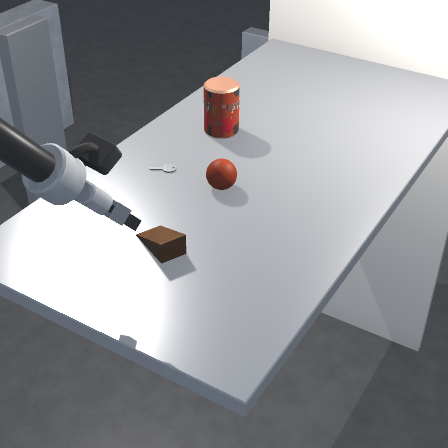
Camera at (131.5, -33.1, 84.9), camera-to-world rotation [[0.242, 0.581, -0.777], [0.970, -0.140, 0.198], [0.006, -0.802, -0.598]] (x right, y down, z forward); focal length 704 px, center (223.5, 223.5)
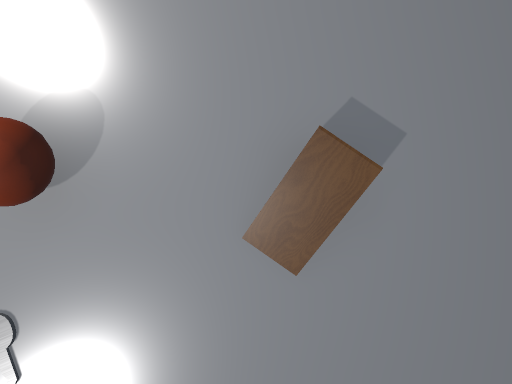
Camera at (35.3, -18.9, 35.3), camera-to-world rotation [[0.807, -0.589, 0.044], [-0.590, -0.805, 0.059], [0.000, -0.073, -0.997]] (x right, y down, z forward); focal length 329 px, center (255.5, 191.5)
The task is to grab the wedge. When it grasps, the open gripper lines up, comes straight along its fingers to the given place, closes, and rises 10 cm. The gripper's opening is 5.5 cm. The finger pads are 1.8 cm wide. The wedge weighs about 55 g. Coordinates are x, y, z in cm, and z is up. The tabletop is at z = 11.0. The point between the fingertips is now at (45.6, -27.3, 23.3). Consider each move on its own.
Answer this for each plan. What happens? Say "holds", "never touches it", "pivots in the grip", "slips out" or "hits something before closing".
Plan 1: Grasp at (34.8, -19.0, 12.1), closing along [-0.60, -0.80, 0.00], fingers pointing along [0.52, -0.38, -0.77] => never touches it
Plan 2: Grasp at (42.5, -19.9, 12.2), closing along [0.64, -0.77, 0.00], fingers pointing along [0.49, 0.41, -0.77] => hits something before closing
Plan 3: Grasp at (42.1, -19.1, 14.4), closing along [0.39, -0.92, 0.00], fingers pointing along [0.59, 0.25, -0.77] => holds
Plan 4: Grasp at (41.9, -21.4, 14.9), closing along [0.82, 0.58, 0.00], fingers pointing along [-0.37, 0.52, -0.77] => slips out
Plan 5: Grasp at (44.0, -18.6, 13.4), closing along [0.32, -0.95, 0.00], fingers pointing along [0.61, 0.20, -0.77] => holds
